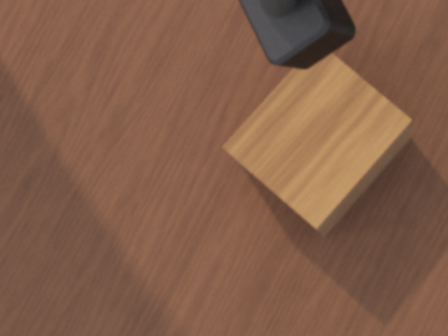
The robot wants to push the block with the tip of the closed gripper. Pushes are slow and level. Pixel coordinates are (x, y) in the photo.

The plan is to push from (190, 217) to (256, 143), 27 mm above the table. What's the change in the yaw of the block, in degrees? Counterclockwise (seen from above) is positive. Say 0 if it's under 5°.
-16
